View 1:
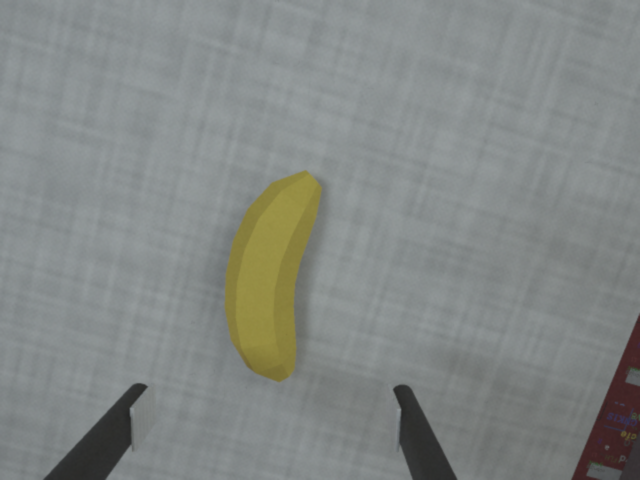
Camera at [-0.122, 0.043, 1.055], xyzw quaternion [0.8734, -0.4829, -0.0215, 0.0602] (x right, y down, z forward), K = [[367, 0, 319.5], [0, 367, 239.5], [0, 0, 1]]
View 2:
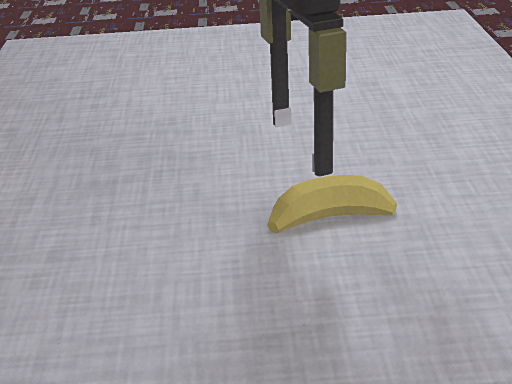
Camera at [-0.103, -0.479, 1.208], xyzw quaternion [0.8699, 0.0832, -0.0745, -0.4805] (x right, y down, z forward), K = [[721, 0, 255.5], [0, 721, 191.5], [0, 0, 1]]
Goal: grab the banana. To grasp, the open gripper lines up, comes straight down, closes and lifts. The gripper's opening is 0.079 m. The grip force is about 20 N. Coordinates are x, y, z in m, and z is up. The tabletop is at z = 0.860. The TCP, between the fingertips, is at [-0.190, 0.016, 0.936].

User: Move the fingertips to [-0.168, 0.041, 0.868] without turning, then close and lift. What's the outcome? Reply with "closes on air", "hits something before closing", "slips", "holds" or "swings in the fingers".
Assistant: holds
